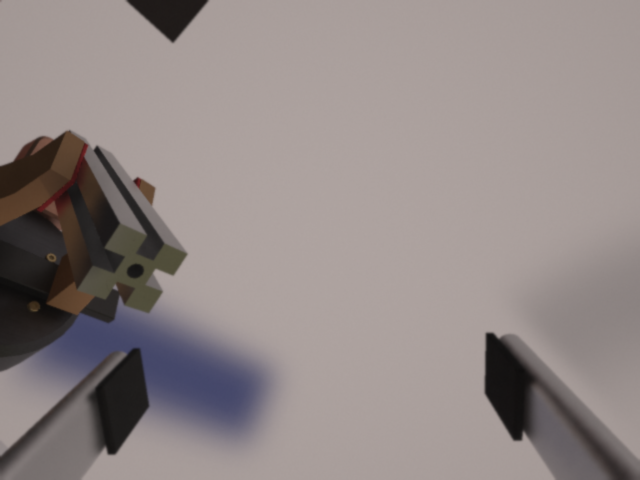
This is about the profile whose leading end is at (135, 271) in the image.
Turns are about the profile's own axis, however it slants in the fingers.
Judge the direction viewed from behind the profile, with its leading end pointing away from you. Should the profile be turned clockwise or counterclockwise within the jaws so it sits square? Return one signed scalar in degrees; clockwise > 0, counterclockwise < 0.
-5

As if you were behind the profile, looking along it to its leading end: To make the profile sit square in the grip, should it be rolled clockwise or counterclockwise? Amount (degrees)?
5° counterclockwise

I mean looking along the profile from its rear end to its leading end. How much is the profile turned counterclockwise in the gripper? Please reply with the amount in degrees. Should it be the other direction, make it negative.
-5

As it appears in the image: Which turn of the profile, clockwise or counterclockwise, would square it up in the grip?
clockwise

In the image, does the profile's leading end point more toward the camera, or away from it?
toward
